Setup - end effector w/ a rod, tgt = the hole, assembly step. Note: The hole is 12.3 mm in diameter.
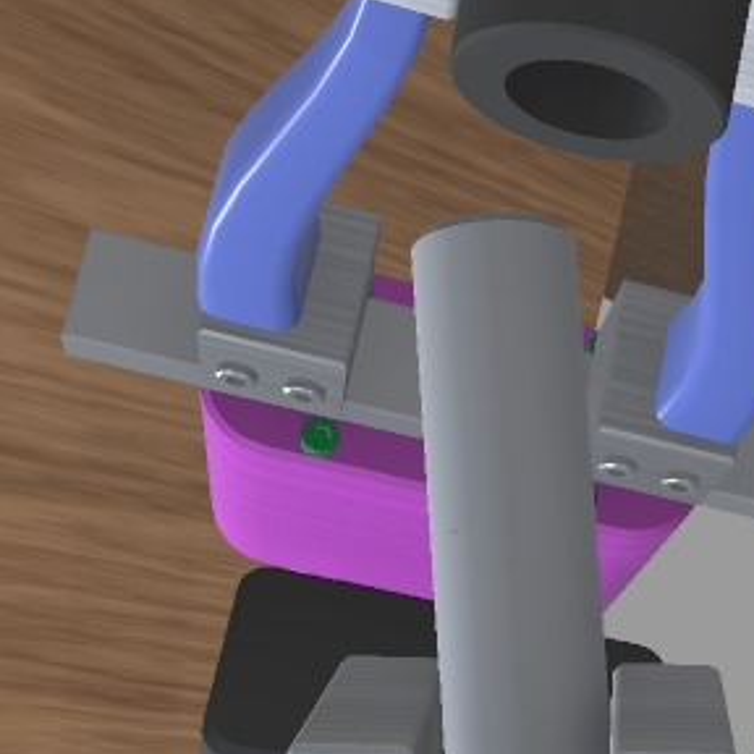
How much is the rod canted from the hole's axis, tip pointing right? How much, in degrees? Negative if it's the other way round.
-15

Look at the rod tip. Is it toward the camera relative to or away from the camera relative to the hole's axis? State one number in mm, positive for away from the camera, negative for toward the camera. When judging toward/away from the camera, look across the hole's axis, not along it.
1.2

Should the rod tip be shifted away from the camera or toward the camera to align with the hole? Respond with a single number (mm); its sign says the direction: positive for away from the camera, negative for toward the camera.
-1.2

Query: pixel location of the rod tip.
(493, 235)

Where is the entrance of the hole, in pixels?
(587, 101)

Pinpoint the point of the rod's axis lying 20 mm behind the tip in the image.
(512, 508)

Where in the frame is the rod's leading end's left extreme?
(423, 238)

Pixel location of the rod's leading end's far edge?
(490, 257)

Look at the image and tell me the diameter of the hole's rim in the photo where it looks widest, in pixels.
169

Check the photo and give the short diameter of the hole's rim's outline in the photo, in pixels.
72

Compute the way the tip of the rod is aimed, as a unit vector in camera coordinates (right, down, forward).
[-0.07, -1.00, 0.05]

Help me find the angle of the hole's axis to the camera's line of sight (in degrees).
66

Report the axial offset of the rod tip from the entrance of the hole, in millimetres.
10.9

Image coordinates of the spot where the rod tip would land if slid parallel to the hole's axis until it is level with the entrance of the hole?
(521, 93)
